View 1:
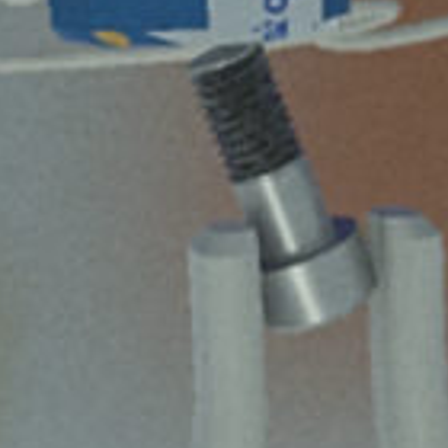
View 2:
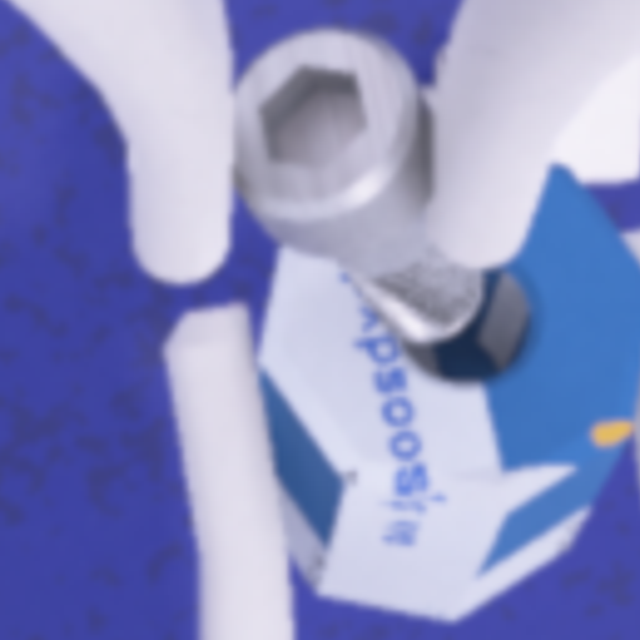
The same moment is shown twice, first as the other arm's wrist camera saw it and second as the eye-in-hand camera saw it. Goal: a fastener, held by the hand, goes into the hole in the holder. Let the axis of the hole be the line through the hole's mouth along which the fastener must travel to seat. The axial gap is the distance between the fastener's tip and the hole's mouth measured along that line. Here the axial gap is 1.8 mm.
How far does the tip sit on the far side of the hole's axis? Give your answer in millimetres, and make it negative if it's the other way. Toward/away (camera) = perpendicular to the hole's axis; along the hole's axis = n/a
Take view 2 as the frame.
0

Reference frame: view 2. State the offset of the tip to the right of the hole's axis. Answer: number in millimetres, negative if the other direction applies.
-3

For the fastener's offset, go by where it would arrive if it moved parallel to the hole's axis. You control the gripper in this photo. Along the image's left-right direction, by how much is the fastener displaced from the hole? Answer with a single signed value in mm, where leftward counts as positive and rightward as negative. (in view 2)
+3 mm

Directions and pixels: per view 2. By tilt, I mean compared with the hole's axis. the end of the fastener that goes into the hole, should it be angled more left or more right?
left

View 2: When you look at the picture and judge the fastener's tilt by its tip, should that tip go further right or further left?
The tip should go further left.
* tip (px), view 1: x=222, y=51
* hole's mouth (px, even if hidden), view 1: x=198, y=35
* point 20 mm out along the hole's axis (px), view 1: x=204, y=241
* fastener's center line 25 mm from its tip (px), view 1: x=312, y=280
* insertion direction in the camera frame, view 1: [-0.04, -0.98, -0.20]
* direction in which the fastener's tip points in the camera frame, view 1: [-0.38, -0.89, -0.26]
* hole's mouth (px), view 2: x=463, y=315
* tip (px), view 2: x=428, y=289
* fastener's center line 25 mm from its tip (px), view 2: x=326, y=136
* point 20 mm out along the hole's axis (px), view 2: x=503, y=196
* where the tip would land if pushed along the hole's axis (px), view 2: x=425, y=299
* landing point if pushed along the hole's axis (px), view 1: x=221, y=32
